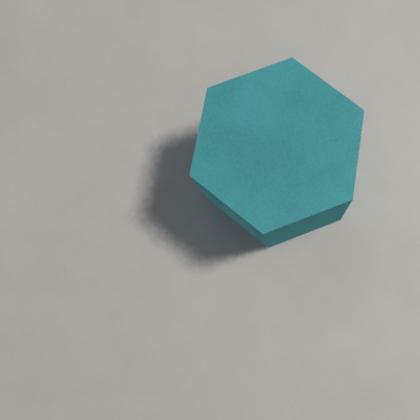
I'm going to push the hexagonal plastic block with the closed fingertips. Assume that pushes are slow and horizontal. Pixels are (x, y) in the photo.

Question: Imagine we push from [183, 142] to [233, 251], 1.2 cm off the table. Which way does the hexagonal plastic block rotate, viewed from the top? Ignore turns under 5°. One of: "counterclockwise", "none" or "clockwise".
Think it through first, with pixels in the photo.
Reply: In the photo, it goes mostly down.
The center of mass is at [279, 159]. Projected to the push's height, it's at [280, 165].
The push's line passes left of the center of mass.
Pushing down, left of the center of mass, turns it counterclockwise.
Answer: counterclockwise
